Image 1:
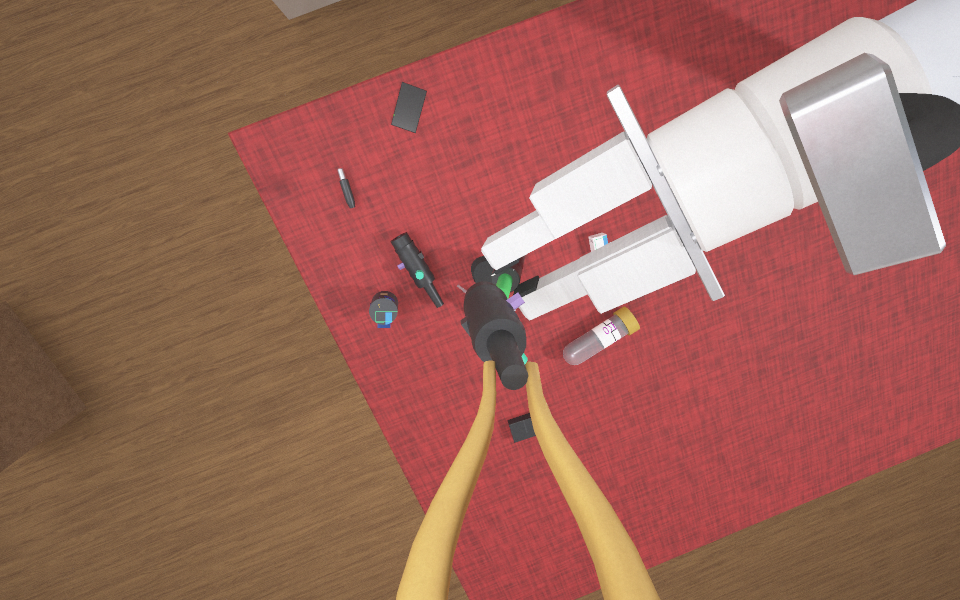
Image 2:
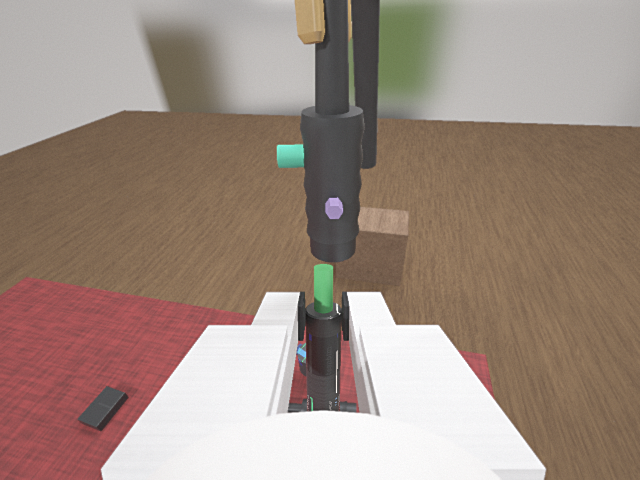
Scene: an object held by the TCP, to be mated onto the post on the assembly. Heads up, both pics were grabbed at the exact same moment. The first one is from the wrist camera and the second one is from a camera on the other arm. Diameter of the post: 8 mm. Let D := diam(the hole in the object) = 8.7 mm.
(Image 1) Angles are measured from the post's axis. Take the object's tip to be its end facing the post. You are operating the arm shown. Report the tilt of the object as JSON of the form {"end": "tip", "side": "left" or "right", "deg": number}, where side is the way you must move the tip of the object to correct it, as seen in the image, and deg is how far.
{"end": "tip", "side": "right", "deg": 13}
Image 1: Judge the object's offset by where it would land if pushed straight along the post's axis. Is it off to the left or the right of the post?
left
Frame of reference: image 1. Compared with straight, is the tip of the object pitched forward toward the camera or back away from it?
The tip is pitched back away from the camera.
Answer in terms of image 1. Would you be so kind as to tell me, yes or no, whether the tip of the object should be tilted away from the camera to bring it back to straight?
No
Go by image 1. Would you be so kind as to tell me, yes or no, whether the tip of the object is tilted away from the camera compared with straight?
Yes
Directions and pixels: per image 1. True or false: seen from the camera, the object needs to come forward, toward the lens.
True
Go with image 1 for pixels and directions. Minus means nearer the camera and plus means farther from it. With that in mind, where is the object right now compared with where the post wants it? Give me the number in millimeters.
+3 mm
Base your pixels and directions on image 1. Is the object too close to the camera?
No.
